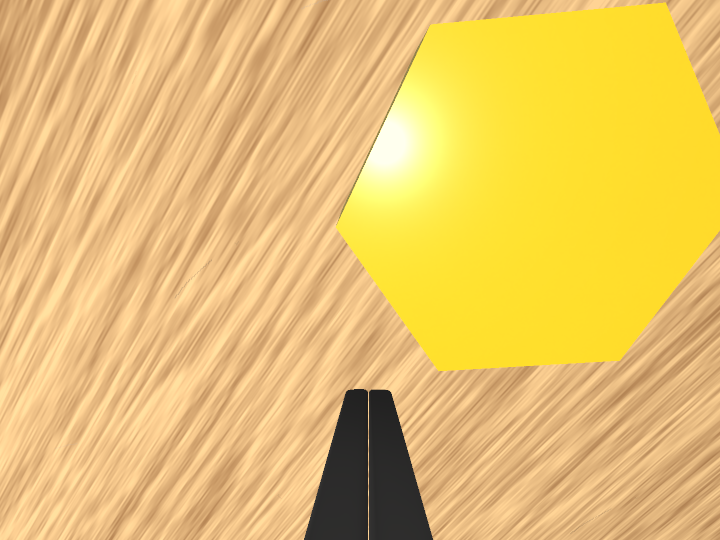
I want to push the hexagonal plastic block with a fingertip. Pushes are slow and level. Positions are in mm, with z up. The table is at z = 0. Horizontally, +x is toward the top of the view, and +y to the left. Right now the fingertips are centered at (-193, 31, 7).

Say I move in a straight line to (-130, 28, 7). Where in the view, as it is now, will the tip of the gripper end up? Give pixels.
(383, 184)

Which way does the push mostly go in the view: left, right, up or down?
up

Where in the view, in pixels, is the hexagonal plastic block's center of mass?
(517, 203)

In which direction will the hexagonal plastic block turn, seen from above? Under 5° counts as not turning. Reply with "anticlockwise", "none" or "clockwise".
clockwise

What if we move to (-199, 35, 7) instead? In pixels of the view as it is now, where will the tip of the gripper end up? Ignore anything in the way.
(357, 413)

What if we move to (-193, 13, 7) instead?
(430, 398)
